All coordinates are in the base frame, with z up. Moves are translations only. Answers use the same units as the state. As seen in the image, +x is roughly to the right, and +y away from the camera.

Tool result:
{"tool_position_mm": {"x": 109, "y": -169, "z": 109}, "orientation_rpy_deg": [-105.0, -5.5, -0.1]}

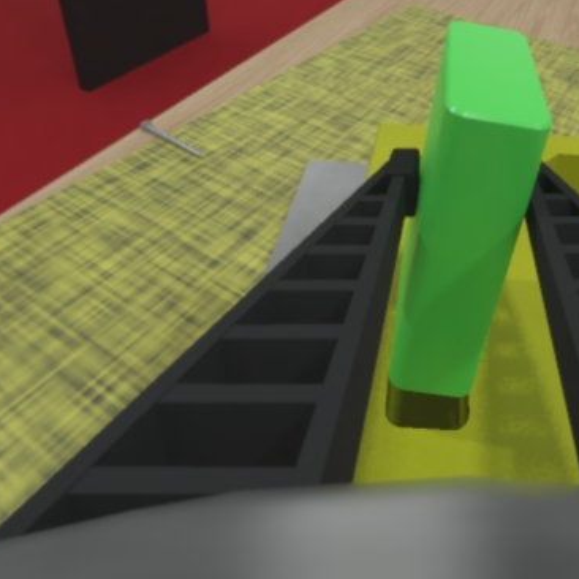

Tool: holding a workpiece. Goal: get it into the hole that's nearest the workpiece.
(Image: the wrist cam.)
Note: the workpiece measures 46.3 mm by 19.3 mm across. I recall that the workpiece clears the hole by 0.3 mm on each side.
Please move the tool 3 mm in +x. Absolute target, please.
{"x": 112, "y": -169, "z": 109}
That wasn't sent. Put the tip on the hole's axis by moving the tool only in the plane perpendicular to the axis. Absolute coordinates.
{"x": 109, "y": -169, "z": 109}
